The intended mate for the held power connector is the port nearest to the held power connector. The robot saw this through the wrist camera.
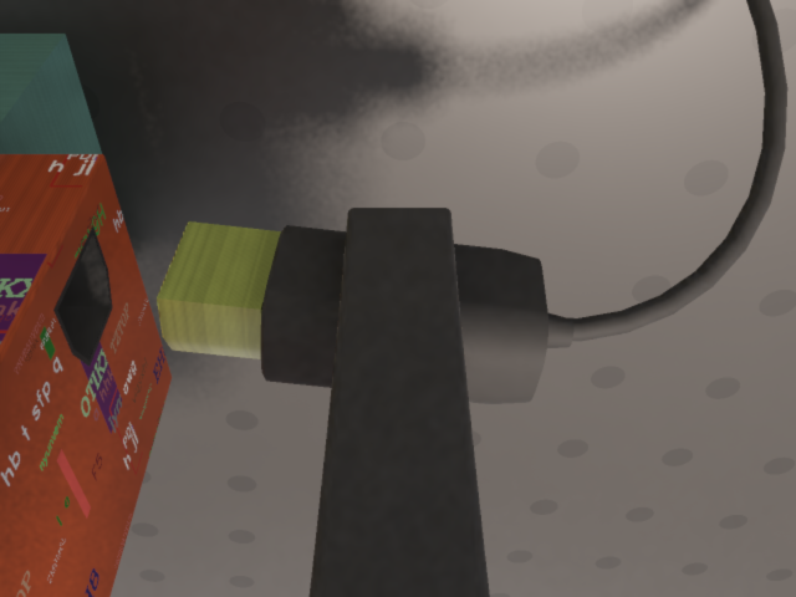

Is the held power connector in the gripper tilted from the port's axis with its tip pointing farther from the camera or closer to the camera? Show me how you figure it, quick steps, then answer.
If it were straight, the held power connector would be seen about 74° from end-on
It's seen about 76° from end-on
Its tail end leans 76 - 74 = 2° farther from the camera, so its tip points closer to the camera
Answer: closer
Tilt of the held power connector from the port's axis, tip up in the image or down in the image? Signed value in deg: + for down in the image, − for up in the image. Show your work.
Tip at [176, 290]
50 mm back along its center line: [493, 324]
If it were straight, that would be at [496, 290]
The difference has a component of 34.2 px down in the image
At about 6.35 px/mm, that's 34.2 / 6.35 = 5.4 mm
Its tail end leans asin(5.4 / 50) = 6° that way, so its tip points up in the image
Answer: -6
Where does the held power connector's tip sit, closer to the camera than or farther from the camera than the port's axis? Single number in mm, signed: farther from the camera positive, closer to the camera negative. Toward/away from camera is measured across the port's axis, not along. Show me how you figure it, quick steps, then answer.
Tip at [176, 290], port at [88, 302]
Gap along the axis ≈ 17.0 mm
Pushed straight in, it lands at [68, 290]
Its miss has a component of 20.0 px closer to the camera
Scale that way ≈ 2.56 px/mm
Offset = 20.0 / 2.56 = 7.8 mm
Answer: -7.8
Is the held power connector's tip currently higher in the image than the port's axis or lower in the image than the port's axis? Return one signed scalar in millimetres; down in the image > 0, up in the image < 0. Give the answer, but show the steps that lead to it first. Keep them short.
Tip at [176, 290], port at [88, 302]
Gap along the axis ≈ 17.0 mm
Pushed straight in, it lands at [68, 290]
Its miss has a component of 11.3 px up in the image
Scale that way ≈ 6.19 px/mm
Offset = 11.3 / 6.19 = 1.8 mm
Answer: -1.8
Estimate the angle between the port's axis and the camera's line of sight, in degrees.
68°
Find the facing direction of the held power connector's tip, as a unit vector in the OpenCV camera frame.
[-0.99, -0.11, -0.03]
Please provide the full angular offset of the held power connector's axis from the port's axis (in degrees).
6°
